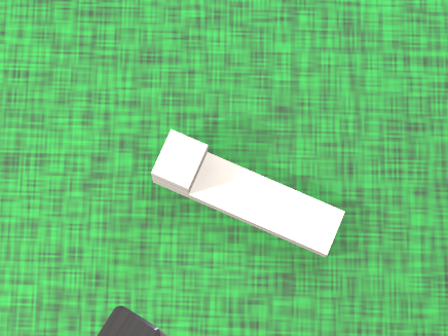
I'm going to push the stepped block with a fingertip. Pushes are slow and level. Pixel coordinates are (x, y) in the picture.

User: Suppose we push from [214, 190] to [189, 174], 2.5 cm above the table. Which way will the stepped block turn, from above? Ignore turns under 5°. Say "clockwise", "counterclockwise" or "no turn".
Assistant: no turn
